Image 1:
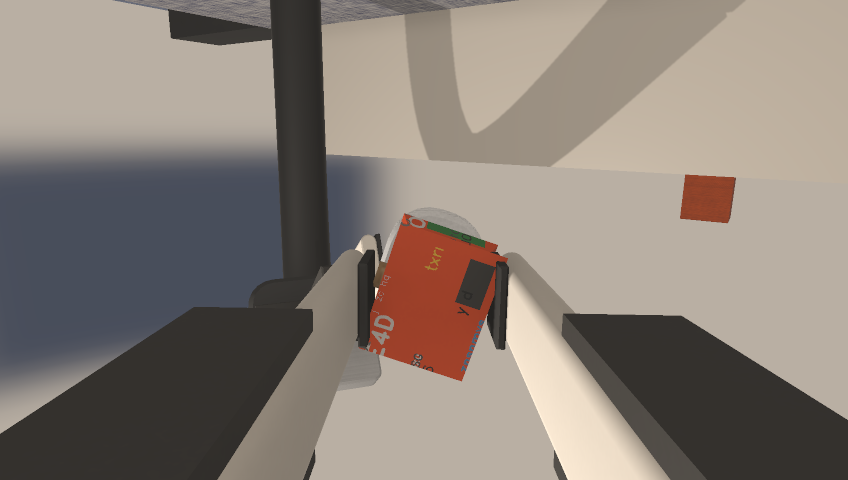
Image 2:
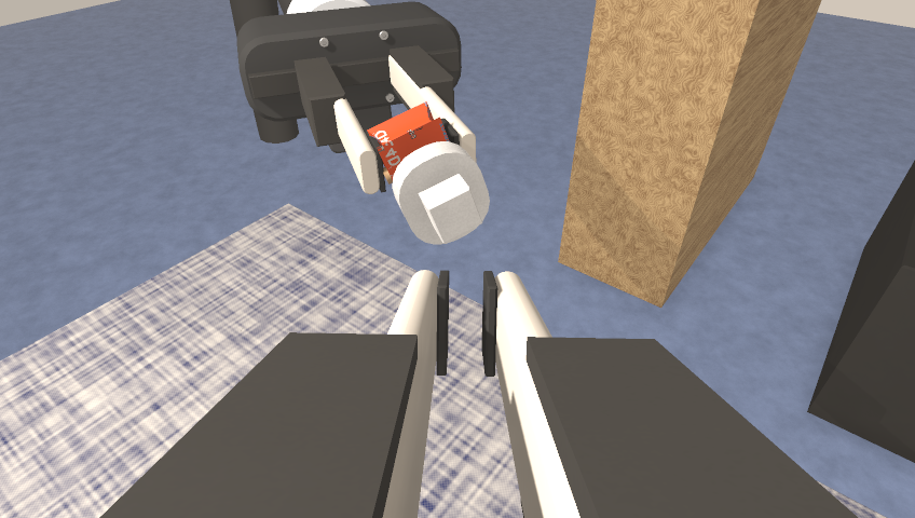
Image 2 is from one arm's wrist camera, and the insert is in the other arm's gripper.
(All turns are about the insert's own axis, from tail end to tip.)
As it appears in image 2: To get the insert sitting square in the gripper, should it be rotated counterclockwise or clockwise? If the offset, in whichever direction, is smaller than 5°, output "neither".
Clockwise
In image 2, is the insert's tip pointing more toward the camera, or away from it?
Toward
